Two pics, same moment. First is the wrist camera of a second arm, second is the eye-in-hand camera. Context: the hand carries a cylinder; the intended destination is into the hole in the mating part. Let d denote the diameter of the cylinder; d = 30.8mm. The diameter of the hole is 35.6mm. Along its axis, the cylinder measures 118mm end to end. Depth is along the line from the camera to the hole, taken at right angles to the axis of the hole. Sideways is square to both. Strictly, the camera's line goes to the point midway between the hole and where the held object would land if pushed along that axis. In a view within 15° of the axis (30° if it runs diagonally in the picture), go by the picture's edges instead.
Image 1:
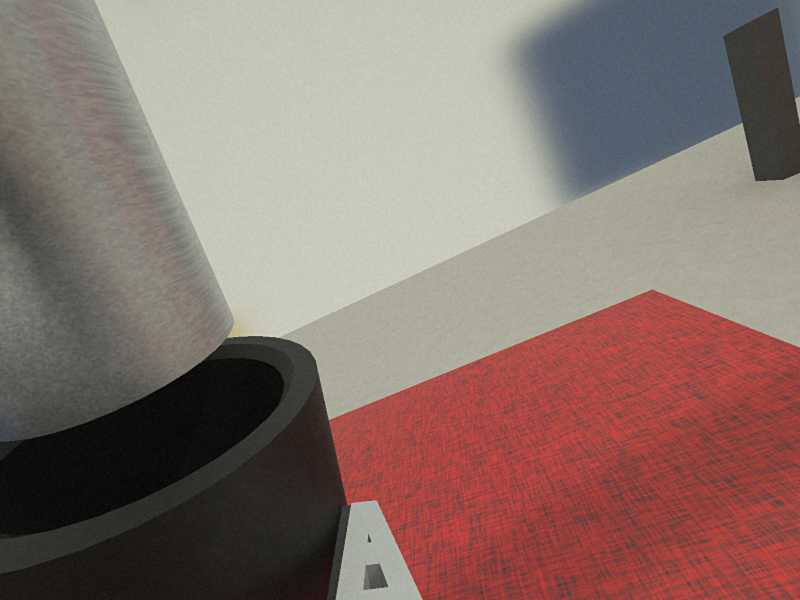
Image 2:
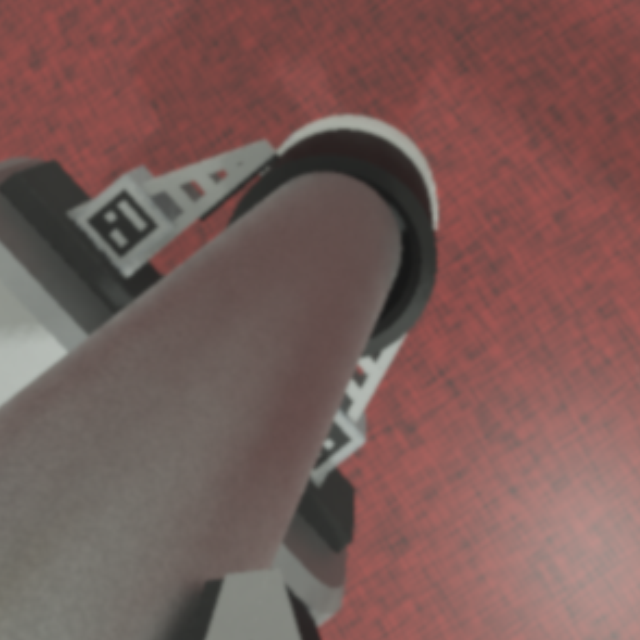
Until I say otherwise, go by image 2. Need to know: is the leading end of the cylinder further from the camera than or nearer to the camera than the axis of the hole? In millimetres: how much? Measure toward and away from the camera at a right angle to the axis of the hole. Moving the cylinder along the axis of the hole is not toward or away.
nearer, 5.3 mm
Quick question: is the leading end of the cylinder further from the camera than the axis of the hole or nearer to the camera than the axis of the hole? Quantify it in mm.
nearer, 5.3 mm
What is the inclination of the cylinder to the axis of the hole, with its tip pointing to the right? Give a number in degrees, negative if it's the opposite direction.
6.9
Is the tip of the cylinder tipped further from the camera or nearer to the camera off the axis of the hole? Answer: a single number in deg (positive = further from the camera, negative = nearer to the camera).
-3.1
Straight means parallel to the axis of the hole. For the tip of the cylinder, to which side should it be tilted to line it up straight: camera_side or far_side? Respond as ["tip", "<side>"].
["tip", "far_side"]
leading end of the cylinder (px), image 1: (124, 357)
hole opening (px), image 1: (151, 405)
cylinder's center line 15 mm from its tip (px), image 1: (65, 261)
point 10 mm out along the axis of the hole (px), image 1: (126, 341)
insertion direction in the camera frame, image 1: [0.12, 0.94, 0.31]
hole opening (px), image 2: (329, 261)
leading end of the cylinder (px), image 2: (327, 244)
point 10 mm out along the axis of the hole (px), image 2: (324, 276)
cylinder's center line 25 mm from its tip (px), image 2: (293, 288)
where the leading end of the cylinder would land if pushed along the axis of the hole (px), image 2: (330, 236)
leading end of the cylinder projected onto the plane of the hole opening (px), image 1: (140, 394)
